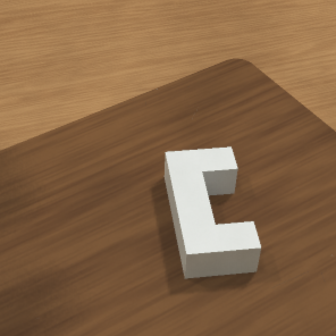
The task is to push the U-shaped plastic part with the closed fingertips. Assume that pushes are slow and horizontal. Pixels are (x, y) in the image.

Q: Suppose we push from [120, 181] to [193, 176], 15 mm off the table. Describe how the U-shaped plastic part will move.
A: It slides, and turns clockwise by about 20° (seen from above).

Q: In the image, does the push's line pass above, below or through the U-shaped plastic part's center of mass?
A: Above it

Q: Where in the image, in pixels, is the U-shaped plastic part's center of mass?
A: [202, 210]
